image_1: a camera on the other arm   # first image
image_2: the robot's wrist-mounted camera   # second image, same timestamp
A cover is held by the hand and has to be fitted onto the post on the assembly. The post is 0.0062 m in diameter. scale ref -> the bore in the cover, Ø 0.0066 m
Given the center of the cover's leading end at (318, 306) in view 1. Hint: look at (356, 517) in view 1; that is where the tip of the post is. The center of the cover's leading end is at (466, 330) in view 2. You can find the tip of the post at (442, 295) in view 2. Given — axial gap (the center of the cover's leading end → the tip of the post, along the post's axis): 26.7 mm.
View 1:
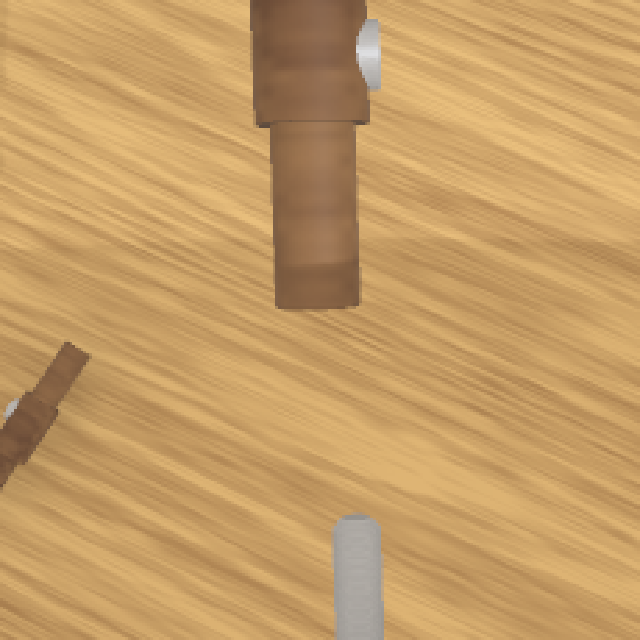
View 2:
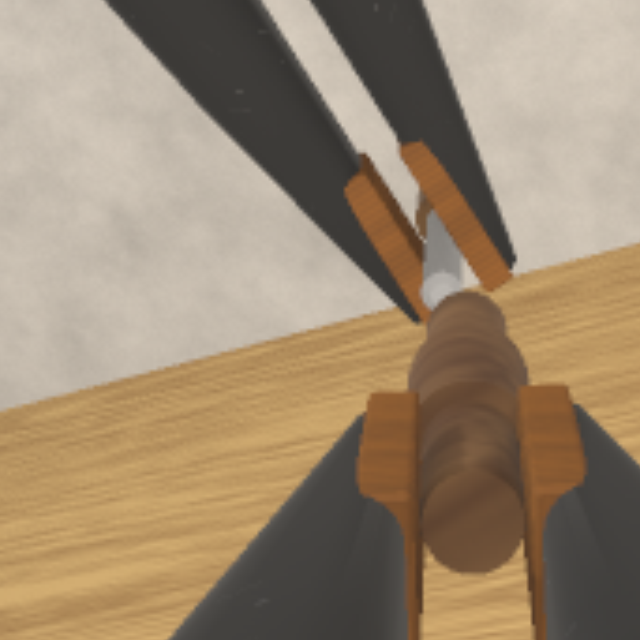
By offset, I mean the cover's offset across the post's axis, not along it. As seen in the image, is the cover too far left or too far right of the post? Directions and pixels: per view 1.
Too far left

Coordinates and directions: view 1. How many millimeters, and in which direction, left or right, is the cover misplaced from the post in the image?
3.9 mm, left
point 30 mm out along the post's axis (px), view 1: (348, 279)
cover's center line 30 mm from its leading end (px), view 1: (310, 63)
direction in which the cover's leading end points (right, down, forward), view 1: [0.03, 1.00, 0.06]
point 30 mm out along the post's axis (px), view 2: (440, 353)
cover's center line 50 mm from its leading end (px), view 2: (471, 468)
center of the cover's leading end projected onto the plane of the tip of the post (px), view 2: (464, 281)
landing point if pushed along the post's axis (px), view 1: (325, 518)

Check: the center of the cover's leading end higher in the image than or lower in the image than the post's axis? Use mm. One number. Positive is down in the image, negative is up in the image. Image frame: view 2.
-2.0

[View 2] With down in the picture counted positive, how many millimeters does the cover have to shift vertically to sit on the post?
2.0 mm
